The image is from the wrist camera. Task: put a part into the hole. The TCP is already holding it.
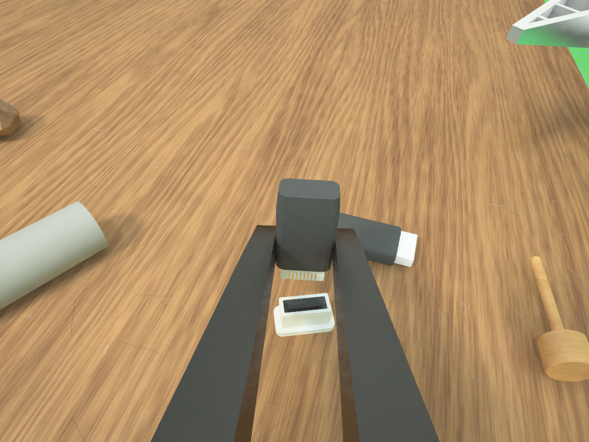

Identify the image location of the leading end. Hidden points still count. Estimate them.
[302, 274]

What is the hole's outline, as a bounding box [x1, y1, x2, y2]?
[282, 296, 327, 312]

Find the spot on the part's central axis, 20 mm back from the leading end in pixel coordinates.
[305, 236]

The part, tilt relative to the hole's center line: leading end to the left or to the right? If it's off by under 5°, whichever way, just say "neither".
neither

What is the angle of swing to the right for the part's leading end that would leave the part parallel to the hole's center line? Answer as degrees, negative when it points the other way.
0.6

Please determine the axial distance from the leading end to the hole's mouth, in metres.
0.0096

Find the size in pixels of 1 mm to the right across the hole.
2.8

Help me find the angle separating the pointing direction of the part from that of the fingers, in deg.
71.6

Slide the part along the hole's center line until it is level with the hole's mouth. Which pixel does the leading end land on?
[301, 290]

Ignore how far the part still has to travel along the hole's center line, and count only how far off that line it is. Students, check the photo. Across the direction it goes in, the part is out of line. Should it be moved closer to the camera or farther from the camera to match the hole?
Closer

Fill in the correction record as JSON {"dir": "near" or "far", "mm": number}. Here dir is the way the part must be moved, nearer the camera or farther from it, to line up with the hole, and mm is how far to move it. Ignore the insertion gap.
{"dir": "near", "mm": 6.0}

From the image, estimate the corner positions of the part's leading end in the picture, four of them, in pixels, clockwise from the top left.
[281, 267], [323, 270], [323, 281], [280, 278]

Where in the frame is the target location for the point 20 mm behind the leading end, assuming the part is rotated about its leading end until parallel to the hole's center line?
[304, 236]

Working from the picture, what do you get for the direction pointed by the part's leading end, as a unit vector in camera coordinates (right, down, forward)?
[-0.04, 0.70, 0.71]

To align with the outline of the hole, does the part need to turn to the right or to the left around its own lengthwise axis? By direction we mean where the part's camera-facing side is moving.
Right

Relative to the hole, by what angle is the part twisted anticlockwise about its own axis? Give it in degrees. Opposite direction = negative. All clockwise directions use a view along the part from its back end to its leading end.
-10.3

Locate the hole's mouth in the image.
[305, 304]

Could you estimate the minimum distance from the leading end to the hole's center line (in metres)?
0.0063
